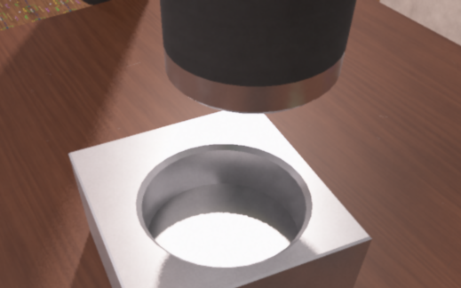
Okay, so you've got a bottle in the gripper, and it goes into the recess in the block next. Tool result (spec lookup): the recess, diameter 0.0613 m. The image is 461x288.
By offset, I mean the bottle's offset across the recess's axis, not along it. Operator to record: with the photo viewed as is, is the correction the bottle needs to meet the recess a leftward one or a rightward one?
Leftward

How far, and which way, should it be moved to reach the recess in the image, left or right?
7.4 mm left

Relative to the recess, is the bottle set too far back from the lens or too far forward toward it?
Too far back from the lens, 13.2 mm.
